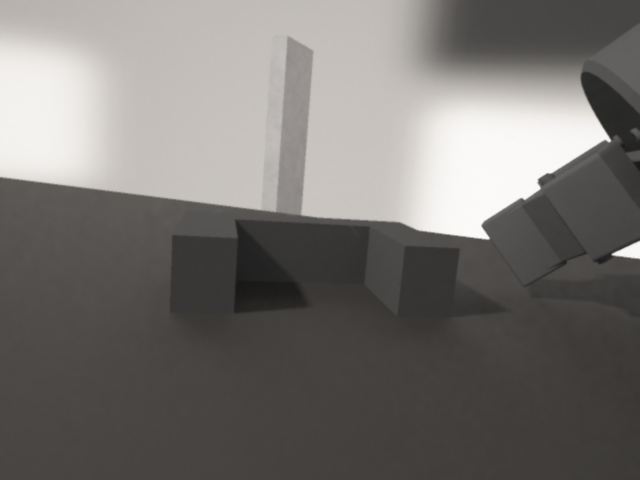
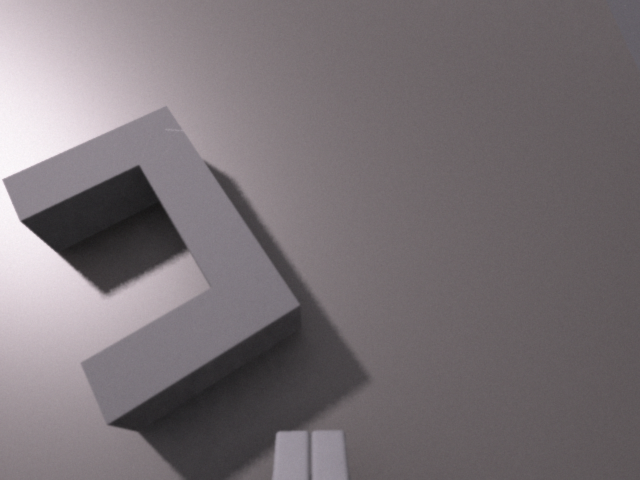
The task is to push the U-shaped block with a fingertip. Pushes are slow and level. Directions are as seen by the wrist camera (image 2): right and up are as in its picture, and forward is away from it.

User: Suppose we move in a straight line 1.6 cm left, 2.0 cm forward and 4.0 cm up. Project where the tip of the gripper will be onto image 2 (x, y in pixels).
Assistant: (253, 287)

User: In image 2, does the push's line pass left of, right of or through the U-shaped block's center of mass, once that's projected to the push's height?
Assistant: Right of it

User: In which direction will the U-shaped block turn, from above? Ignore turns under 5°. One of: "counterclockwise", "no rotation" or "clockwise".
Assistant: counterclockwise

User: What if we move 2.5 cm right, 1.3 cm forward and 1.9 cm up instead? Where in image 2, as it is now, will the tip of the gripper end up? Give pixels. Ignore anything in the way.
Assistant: (407, 373)

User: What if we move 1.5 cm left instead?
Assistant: (244, 473)

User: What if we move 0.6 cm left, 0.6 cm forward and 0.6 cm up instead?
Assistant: (286, 435)
